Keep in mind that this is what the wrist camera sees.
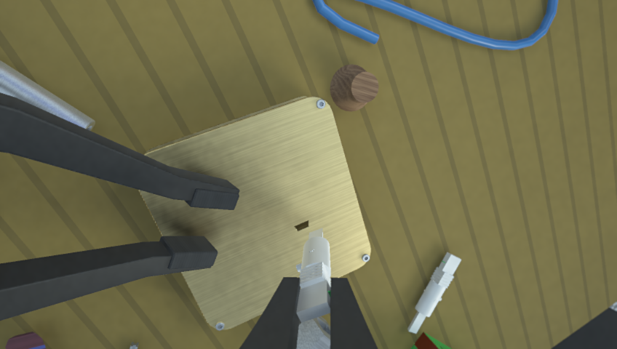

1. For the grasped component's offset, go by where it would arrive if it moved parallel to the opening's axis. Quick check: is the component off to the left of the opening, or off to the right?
It's off to the right.
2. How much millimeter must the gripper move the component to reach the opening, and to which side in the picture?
4.7 mm to the left
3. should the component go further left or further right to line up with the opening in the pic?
further left
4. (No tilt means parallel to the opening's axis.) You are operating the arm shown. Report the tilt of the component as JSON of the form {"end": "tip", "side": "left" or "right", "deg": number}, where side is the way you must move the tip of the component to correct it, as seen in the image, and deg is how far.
{"end": "tip", "side": "left", "deg": 19}
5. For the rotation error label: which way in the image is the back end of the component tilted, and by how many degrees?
Left, 19°
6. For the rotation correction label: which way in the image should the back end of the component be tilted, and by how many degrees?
Right, 19°
